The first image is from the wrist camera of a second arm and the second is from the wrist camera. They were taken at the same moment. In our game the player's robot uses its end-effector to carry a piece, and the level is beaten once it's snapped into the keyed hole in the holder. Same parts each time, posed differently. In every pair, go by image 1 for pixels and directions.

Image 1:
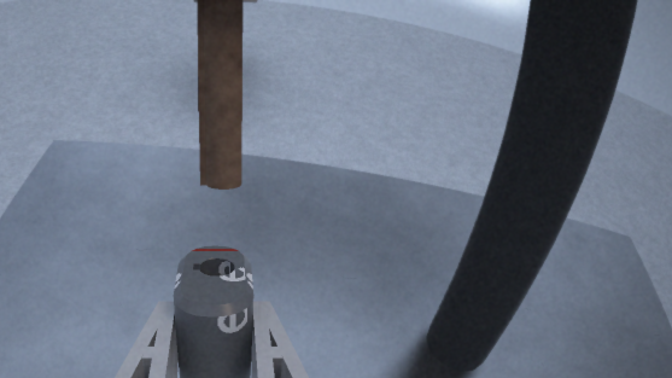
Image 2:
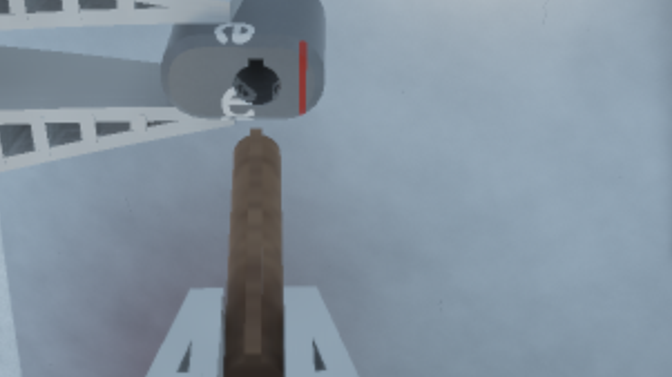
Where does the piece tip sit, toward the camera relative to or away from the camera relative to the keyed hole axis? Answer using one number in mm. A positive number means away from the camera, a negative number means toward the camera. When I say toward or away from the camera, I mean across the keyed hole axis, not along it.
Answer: 1.4

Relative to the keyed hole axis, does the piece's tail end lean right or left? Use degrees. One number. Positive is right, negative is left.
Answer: 0

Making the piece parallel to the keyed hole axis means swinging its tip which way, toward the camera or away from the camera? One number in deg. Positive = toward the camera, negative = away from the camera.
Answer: -3

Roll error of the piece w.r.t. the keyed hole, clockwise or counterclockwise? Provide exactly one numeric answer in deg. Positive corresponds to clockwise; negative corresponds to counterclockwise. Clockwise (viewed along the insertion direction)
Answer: 0
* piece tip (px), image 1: (223, 184)

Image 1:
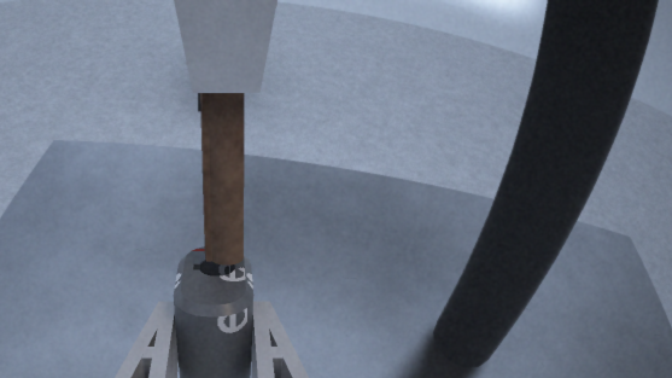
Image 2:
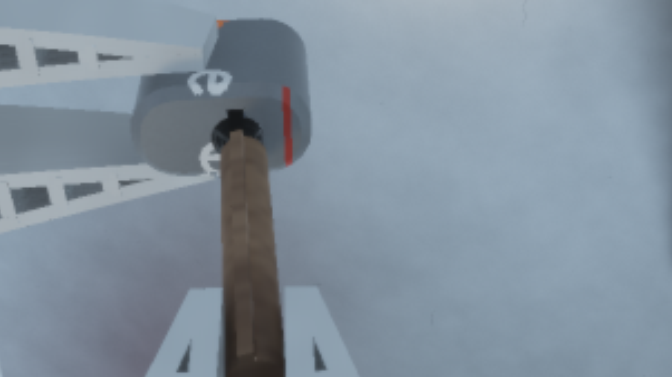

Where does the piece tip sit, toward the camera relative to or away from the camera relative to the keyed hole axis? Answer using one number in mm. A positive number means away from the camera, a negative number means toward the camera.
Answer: 0.9

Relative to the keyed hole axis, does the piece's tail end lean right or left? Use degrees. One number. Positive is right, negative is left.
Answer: 0

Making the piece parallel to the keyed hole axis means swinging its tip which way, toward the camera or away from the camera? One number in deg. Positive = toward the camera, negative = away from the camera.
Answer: -3

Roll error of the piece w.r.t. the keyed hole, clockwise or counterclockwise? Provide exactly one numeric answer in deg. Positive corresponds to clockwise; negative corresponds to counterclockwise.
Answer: -11
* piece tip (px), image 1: (227, 257)

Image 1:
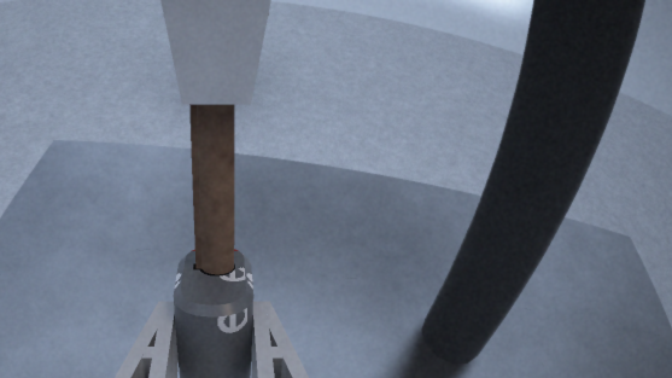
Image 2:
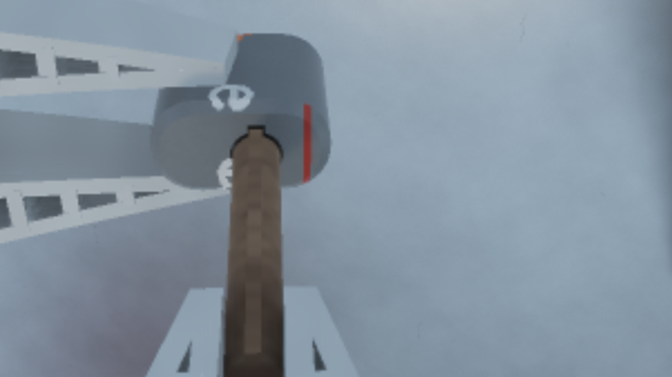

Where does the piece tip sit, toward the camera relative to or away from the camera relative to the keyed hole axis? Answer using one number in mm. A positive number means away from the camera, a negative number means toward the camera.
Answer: -0.1

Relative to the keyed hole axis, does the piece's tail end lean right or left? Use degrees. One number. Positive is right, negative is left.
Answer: 0

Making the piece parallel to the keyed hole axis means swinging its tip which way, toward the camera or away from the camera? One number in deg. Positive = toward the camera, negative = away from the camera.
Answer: 0

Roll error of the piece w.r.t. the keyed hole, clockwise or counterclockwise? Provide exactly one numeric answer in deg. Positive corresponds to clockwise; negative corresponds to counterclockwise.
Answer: 0
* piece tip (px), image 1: (217, 266)

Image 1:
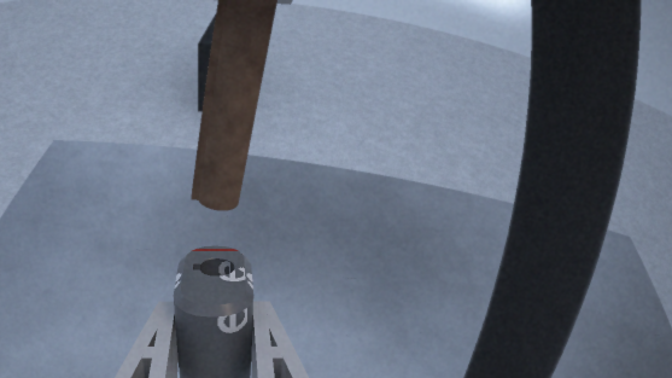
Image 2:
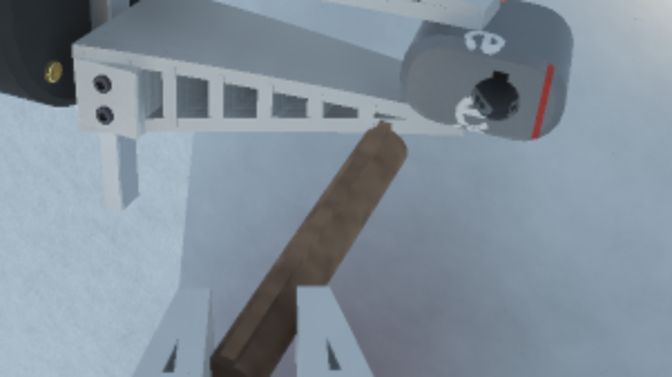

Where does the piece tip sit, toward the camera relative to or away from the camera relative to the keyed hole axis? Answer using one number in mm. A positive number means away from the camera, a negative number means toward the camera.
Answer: -15.5

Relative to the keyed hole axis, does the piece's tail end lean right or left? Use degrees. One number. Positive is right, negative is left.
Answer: 8

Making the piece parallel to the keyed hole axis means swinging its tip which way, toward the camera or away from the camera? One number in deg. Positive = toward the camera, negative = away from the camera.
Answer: 8

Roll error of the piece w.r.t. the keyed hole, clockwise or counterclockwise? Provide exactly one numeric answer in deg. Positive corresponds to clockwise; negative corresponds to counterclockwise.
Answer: -1
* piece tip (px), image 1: (218, 199)
